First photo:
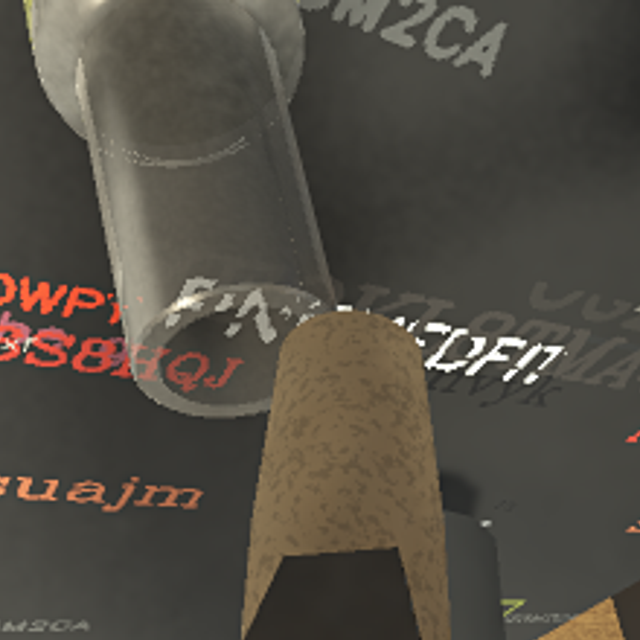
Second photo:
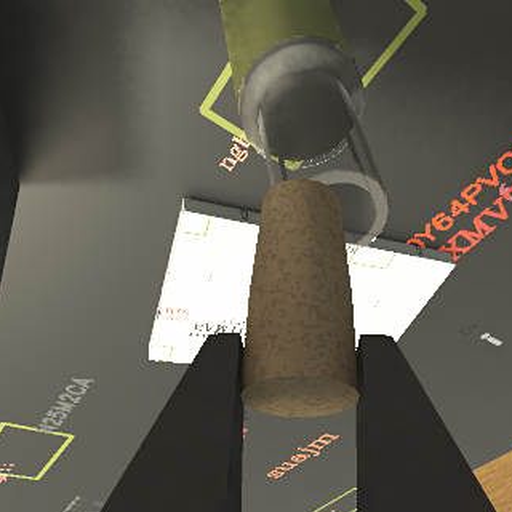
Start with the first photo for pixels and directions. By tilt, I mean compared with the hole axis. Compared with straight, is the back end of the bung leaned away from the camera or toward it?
Toward the camera
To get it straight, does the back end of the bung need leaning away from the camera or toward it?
Away from the camera
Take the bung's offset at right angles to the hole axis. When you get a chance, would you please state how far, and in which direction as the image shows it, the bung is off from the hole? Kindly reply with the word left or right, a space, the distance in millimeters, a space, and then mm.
right 10.4 mm
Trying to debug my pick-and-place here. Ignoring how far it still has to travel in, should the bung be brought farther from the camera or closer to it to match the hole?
Farther
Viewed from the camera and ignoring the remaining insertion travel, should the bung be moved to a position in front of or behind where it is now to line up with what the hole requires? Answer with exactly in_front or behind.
behind
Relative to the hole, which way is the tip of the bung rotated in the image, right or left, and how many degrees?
Right, 12.6 degrees
